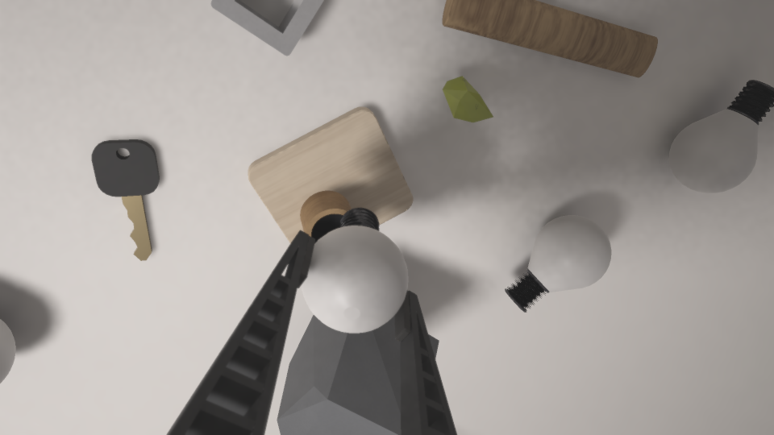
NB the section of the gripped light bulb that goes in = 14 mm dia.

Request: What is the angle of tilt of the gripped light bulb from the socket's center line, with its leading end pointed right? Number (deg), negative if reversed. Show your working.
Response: Leading end at (359, 223)
30 mm back along its center line: (355, 274)
If it were straight, that would be at (382, 270)
The difference has a component of 26.0 px left
At about 3.32 px/mm, that's 26.0 / 3.32 = 7.8 mm
Its tail end leans asin(7.8 / 30) = 15° that way, so its leading end points right
Answer: +15
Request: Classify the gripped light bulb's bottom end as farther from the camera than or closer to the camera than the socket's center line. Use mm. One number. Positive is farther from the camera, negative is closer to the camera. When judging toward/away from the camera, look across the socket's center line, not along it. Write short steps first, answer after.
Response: Leading end at (359, 223), socket at (332, 233)
Gap along the axis ≈ 1.8 mm
Pushed straight in, it lands at (358, 221)
Its miss has a component of 1.0 px closer to the camera
Scale that way ≈ 2.43 px/mm
Offset = 1.0 / 2.43 = 0.4 mm
Answer: -0.4
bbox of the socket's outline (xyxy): [311, 213, 354, 251]
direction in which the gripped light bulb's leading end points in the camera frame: [0.00, -0.50, 0.87]
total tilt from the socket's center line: 16°
